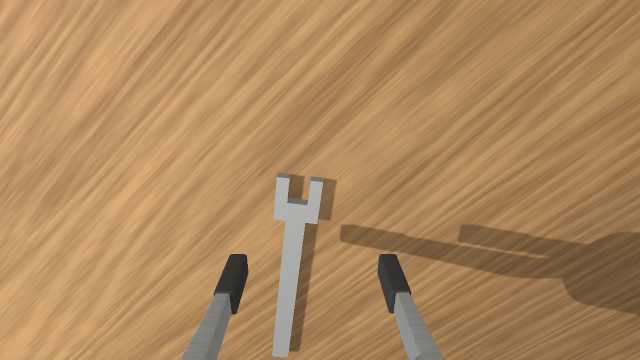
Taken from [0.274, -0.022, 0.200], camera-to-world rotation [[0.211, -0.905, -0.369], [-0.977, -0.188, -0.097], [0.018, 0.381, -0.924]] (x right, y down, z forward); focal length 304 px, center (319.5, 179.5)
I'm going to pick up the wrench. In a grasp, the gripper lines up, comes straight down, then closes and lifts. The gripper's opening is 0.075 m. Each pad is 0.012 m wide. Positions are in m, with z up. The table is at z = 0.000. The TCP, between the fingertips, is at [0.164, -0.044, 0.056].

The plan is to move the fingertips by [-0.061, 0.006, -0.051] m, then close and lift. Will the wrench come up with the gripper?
Yes.
